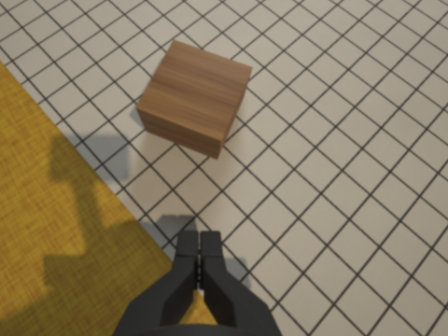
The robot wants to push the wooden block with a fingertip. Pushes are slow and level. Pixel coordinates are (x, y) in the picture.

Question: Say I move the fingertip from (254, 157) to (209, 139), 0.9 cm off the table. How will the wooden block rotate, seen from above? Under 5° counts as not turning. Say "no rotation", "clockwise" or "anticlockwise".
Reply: clockwise
